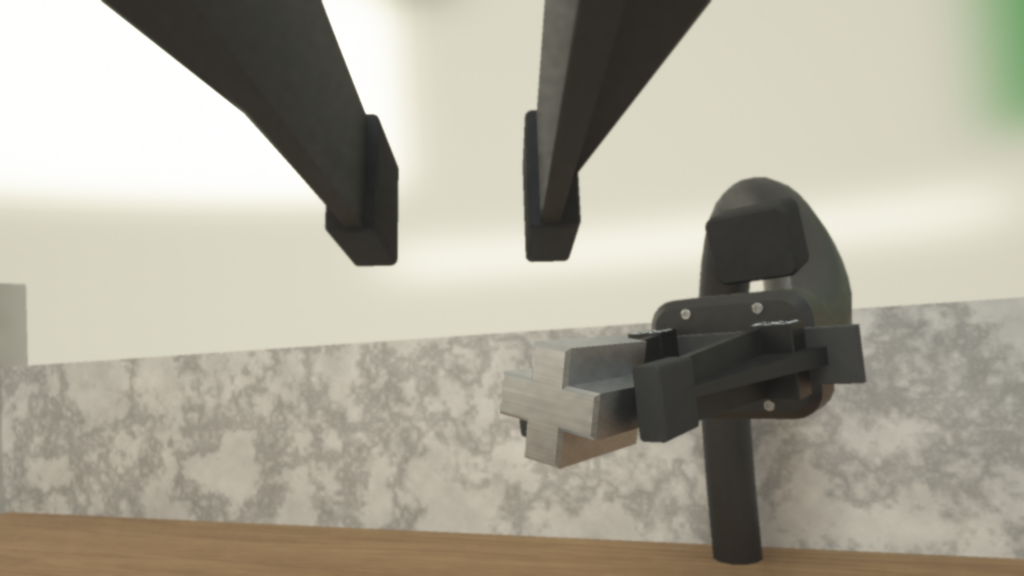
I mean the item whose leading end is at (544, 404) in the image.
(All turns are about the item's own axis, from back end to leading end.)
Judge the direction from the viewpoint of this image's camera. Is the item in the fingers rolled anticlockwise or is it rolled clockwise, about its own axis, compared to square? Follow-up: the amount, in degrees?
clockwise, 12°

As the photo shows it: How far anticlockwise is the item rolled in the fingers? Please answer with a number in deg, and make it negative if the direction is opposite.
-12

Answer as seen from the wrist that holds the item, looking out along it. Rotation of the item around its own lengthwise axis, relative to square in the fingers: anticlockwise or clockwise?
anticlockwise

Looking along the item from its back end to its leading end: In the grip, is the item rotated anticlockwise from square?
yes
